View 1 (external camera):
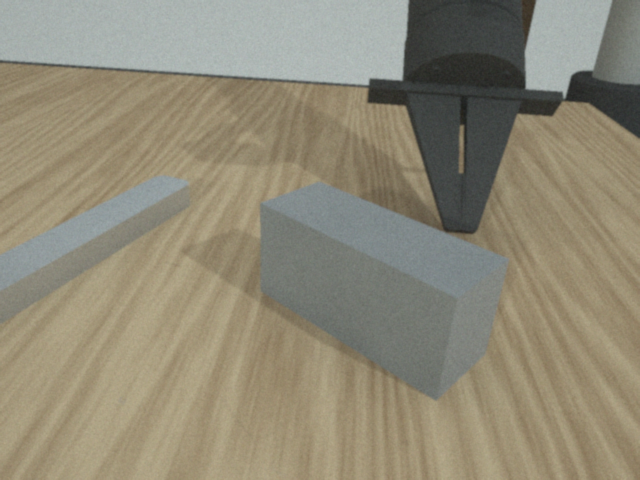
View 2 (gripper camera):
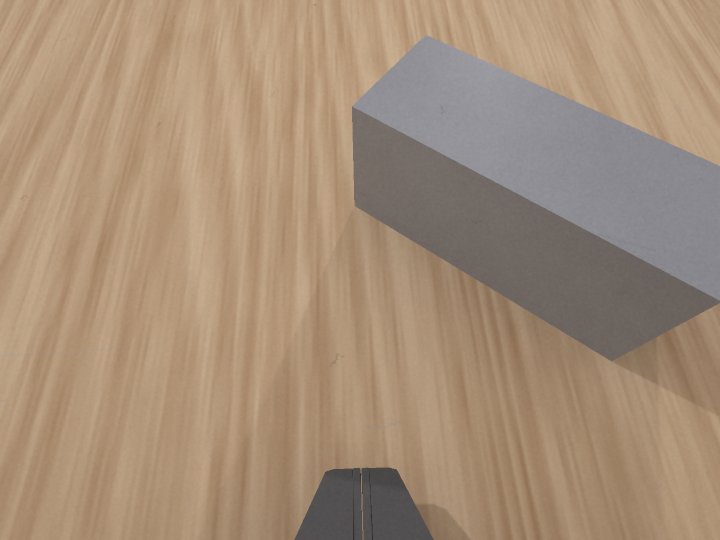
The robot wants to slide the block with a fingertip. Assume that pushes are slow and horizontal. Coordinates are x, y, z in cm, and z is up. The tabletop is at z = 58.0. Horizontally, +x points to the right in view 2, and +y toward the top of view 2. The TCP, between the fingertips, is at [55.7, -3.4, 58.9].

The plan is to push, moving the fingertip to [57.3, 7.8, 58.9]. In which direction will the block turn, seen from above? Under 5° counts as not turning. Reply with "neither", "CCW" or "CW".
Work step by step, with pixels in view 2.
The push goes from [361, 474] to [407, 106].
In view 2, it goes mostly up.
The center of mass is at [518, 198]. Projected to the push's height, it's at [507, 220].
The push's line passes left of the center of mass.
Pushing up, left of the center of mass, turns it clockwise.
Answer: CW
